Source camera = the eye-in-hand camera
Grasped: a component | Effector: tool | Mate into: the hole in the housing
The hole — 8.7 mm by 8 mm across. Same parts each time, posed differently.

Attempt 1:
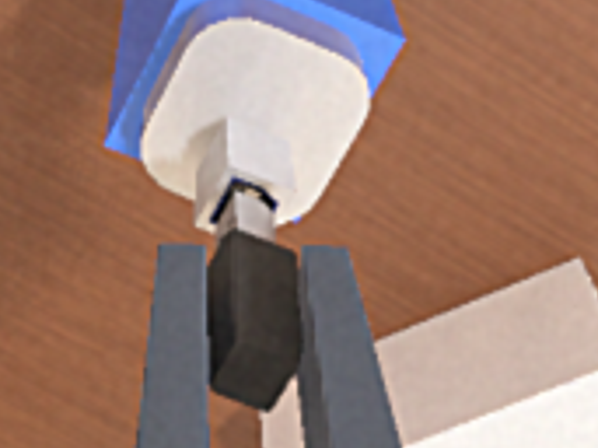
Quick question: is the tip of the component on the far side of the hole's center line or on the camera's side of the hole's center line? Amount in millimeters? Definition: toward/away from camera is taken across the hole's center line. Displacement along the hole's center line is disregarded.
far side, 0.1 mm

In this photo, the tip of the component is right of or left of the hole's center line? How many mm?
0.0 mm

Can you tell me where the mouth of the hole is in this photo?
(245, 209)

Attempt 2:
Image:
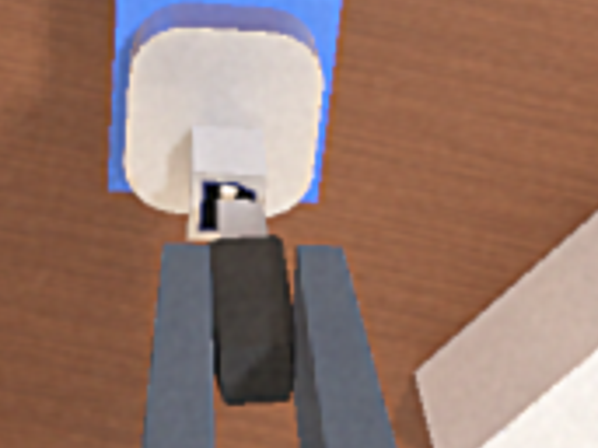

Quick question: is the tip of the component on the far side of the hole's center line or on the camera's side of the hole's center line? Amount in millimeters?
camera's side, 0.2 mm

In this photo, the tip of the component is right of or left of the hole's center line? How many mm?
right, 2.2 mm

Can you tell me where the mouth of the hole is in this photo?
(227, 207)

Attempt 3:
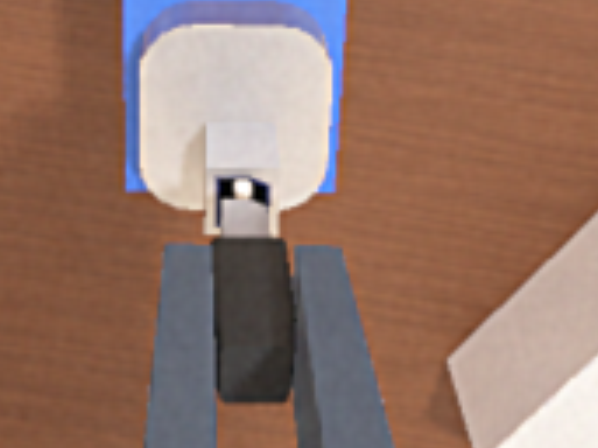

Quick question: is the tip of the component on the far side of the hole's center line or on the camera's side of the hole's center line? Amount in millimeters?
0.0 mm

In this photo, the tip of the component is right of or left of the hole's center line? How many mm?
0.0 mm

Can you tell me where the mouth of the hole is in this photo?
(242, 202)

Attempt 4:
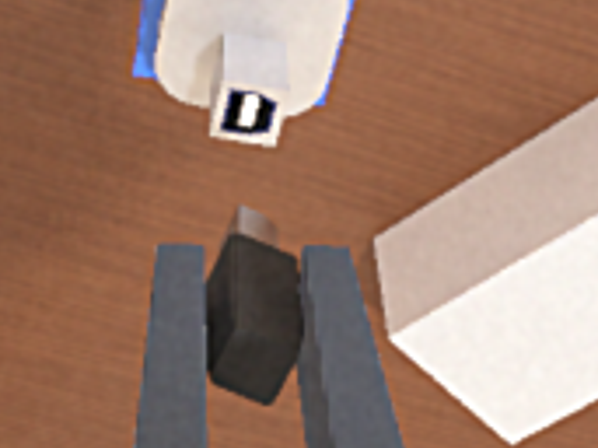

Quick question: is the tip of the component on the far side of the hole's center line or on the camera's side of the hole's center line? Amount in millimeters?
far side, 2.5 mm

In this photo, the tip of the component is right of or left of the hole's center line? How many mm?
left, 0.4 mm

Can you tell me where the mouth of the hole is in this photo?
(249, 113)

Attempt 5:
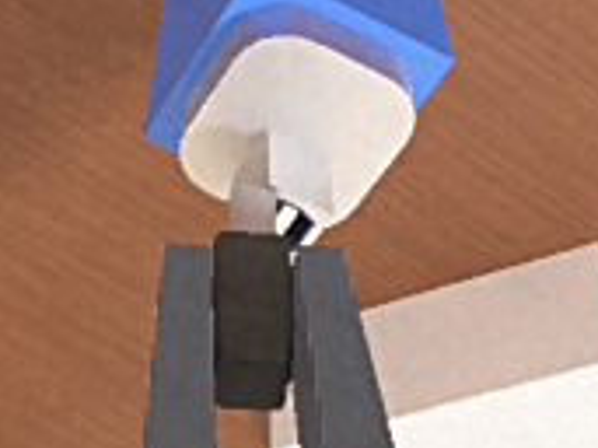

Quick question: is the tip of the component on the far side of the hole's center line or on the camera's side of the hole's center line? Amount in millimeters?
camera's side, 5.2 mm

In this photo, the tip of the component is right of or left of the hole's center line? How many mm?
left, 4.6 mm

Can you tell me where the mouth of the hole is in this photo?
(281, 226)

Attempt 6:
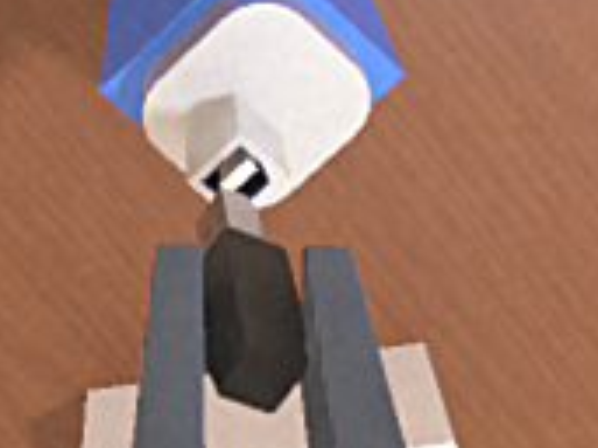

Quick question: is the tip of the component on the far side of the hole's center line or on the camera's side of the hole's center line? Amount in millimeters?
camera's side, 1.9 mm

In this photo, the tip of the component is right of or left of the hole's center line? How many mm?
left, 2.3 mm

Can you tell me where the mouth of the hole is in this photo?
(238, 179)
